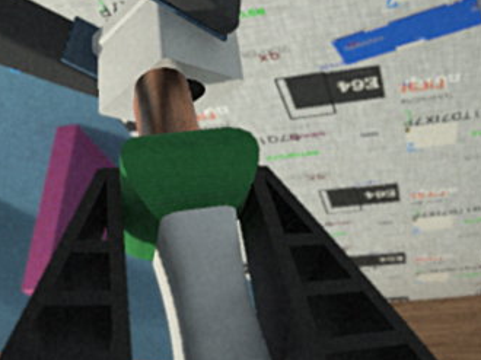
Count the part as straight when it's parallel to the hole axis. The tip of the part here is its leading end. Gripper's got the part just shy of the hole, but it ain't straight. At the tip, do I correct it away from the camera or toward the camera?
Toward
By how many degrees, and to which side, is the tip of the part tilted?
7° to the left
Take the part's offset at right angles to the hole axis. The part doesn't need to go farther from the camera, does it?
Yes, it does.
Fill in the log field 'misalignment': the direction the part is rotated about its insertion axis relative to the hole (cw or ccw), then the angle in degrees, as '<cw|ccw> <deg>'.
ccw 28
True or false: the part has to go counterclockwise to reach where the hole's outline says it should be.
False.
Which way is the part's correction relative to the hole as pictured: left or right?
Right
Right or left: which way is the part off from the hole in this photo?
It's off to the left.
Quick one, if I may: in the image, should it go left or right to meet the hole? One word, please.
right
